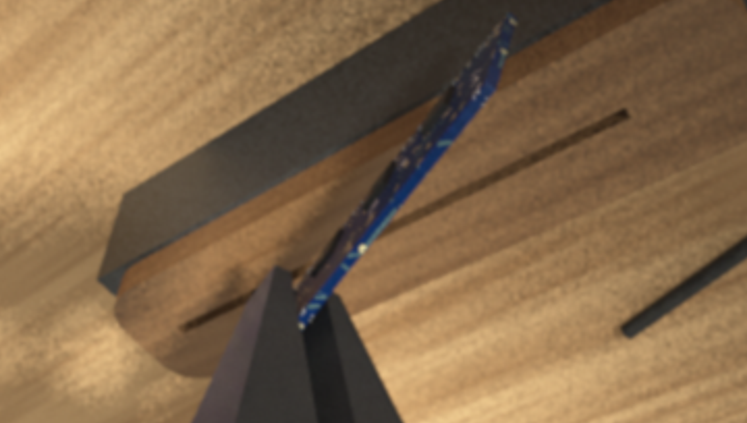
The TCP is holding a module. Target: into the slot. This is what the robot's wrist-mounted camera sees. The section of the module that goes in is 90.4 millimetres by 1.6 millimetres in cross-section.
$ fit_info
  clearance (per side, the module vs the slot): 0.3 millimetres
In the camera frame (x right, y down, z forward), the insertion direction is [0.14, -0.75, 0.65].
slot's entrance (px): [372, 236]
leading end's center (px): [336, 240]
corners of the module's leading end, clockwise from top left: [498, 24], [506, 30], [218, 399], [211, 394]
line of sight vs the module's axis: 28°
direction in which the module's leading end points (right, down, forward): [0.31, -0.53, 0.79]
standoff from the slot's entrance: 6.6 mm
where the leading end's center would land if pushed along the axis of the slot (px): [338, 215]
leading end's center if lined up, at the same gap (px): [371, 261]

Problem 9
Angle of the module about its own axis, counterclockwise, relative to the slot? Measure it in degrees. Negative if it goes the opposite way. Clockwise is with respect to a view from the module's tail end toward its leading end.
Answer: 24

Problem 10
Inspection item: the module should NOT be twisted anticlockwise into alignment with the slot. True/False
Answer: True

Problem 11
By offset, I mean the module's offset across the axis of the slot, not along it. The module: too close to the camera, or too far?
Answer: Too close

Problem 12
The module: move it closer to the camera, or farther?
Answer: Farther

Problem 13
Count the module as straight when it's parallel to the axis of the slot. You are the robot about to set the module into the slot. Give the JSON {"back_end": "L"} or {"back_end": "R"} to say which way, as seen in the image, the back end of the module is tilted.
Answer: {"back_end": "L"}

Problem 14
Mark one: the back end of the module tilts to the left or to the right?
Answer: left

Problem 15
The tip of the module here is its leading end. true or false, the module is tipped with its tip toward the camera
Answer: false

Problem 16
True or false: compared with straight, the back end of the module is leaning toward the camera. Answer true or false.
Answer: true
